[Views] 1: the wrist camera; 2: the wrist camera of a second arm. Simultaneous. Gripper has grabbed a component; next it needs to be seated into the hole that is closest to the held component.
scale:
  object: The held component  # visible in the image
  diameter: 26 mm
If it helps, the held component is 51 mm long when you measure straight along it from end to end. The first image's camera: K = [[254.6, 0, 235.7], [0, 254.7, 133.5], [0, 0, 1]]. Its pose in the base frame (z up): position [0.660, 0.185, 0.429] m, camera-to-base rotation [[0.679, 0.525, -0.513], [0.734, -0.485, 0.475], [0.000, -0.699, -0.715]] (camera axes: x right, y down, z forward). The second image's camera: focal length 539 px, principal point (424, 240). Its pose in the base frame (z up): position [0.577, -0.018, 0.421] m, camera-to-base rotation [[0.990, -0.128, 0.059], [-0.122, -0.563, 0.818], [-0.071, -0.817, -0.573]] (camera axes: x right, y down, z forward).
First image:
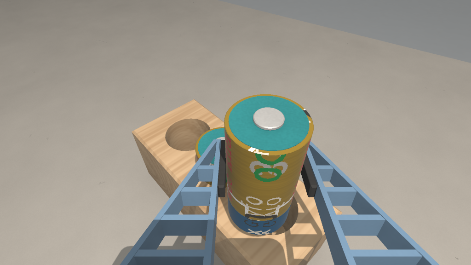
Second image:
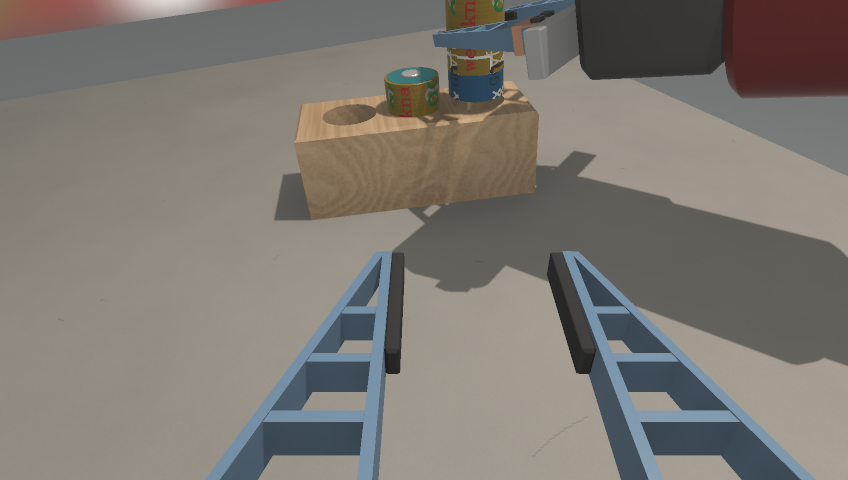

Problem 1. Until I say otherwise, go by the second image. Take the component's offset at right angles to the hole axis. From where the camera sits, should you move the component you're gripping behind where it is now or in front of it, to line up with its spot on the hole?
Behind
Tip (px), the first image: (258, 205)
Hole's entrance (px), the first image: (268, 206)
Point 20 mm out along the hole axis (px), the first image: (273, 181)
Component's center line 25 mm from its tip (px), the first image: (262, 171)
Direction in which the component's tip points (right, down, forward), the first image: [0.00, 0.70, 0.71]
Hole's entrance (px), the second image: (477, 99)
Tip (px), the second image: (476, 92)
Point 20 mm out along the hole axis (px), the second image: (476, 58)
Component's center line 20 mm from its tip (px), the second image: (475, 50)
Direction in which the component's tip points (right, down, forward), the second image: [0.07, 0.82, 0.57]
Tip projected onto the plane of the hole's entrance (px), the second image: (476, 104)
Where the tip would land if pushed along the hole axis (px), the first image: (257, 211)
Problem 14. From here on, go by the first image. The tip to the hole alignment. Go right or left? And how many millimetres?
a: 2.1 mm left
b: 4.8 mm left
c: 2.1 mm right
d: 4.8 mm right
d
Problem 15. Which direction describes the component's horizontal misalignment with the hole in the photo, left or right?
Left
